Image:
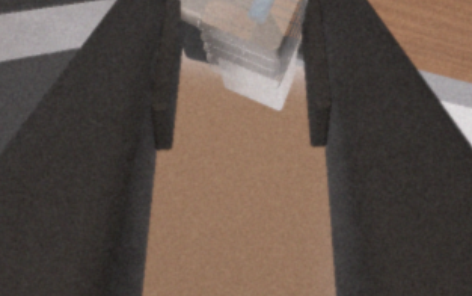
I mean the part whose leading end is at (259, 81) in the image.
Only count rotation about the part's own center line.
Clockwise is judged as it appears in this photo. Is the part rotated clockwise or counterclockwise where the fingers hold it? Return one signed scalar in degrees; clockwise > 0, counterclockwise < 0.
+24
